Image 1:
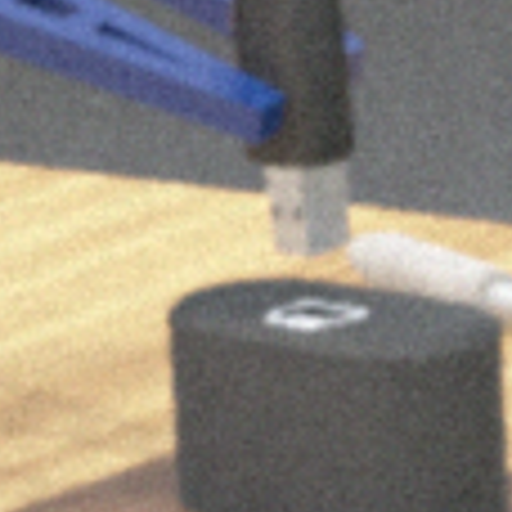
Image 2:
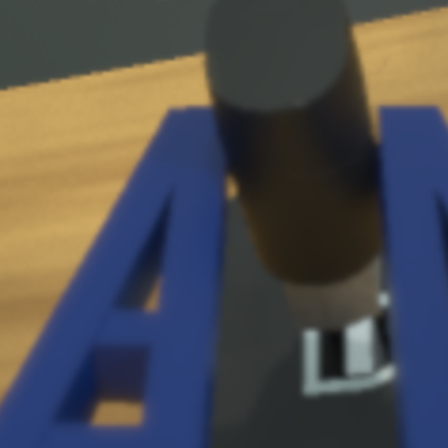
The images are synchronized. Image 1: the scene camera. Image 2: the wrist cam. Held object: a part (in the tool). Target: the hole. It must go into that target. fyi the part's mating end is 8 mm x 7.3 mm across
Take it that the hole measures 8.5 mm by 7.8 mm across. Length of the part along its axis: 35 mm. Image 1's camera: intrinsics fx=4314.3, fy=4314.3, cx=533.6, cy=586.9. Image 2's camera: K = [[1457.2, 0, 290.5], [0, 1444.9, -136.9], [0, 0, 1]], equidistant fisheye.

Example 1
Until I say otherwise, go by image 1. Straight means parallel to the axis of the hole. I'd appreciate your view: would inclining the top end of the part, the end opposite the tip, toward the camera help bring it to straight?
No
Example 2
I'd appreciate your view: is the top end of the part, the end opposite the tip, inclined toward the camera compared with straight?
Yes
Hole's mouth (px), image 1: [312, 315]
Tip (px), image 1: [309, 248]
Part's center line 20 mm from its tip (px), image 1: [294, 93]
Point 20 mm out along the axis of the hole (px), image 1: [304, 159]
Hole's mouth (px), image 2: [357, 339]
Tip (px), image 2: [339, 291]
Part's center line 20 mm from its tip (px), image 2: [306, 160]
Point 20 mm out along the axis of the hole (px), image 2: [313, 223]
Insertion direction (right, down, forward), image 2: [0.22, 0.73, 0.64]
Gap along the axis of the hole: 9 mm
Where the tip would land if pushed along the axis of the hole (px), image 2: [357, 338]
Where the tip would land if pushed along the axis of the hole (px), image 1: [312, 315]
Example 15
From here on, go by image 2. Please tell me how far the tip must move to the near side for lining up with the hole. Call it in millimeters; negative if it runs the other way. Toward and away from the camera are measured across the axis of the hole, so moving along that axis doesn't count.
0
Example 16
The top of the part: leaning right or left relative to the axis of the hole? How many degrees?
4° right
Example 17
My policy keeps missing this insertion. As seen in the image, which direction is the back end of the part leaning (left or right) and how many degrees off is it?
Right, 4 degrees
